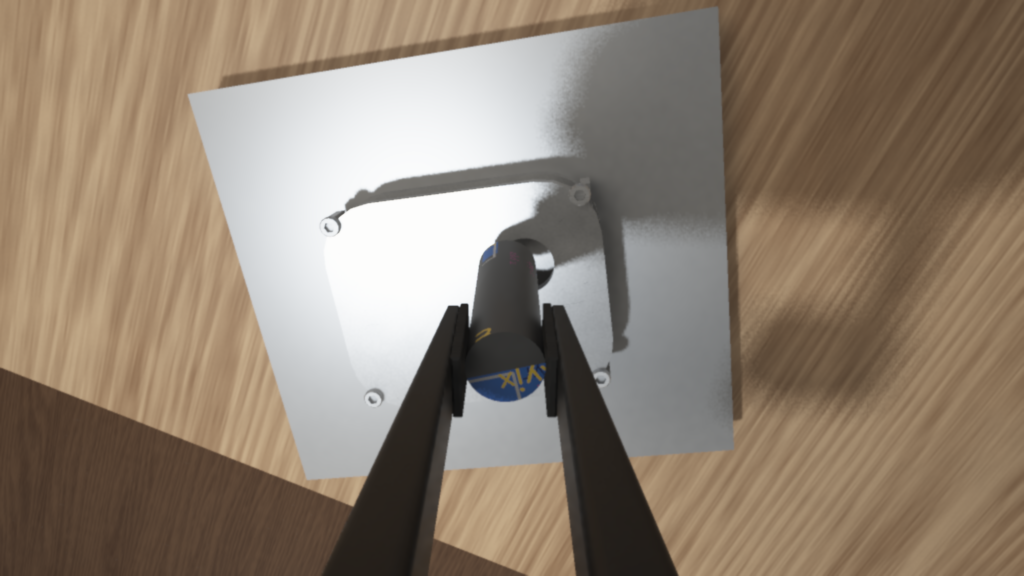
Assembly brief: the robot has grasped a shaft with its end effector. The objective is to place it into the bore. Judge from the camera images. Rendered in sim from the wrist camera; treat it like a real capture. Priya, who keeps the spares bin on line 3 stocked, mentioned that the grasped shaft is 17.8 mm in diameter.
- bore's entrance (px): (525, 266)
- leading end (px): (507, 267)
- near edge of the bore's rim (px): (532, 239)
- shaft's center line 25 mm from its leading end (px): (506, 301)
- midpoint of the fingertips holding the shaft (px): (505, 329)
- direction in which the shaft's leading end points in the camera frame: [0.00, -0.40, 0.92]
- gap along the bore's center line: 9.6 mm
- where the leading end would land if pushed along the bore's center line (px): (510, 258)
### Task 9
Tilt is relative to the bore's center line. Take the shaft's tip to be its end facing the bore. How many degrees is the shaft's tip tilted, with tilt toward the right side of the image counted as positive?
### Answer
-6°
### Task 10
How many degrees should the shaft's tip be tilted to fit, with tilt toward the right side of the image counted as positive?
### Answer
6°
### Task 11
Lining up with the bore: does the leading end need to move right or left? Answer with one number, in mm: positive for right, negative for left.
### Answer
5.5
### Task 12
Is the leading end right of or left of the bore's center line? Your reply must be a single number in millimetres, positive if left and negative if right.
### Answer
5.5
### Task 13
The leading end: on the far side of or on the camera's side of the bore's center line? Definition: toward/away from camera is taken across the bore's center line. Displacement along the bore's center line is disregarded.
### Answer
camera's side
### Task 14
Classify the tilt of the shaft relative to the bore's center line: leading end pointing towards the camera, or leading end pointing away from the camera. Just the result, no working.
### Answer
towards
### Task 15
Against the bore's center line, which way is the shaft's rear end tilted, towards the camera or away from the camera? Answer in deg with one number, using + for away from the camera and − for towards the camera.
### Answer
2
